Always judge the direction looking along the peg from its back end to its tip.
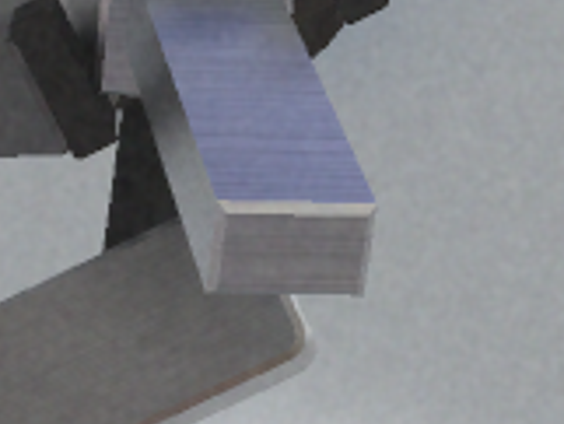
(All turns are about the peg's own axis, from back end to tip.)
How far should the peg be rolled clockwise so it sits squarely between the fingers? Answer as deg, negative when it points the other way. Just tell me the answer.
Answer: 31
